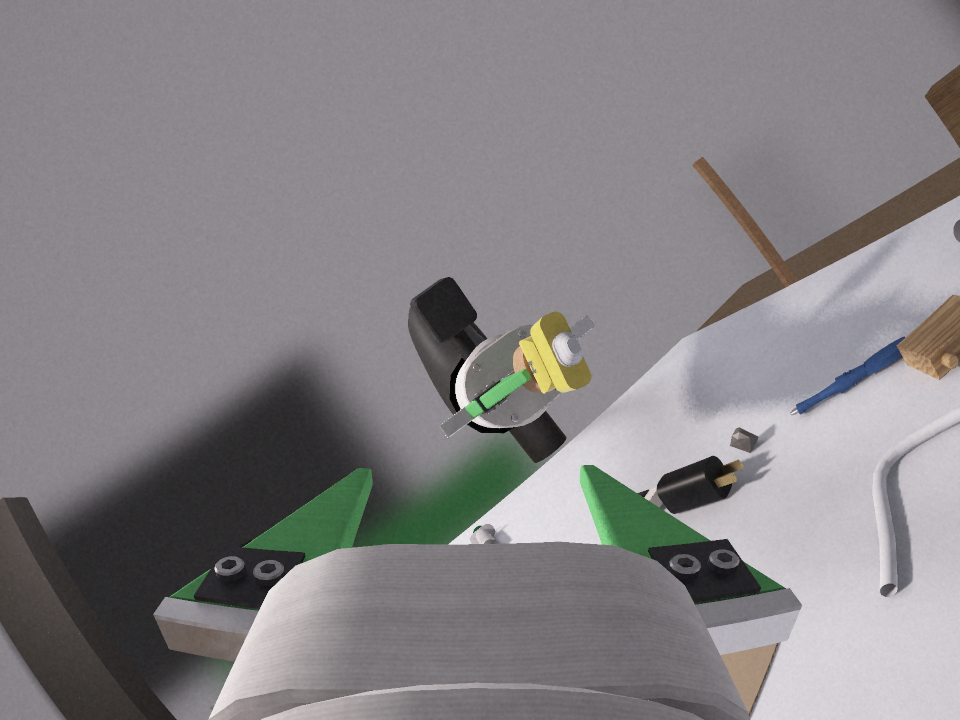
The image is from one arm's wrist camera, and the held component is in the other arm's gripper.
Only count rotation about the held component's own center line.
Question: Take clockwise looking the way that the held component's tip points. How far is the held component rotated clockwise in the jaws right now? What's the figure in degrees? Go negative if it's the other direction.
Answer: -11.9
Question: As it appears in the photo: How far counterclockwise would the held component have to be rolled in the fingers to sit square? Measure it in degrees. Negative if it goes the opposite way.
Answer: 11.9
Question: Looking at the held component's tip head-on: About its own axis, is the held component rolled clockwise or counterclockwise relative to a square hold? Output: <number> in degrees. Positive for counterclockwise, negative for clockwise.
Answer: -11.9
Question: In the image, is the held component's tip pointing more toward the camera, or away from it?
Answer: Toward
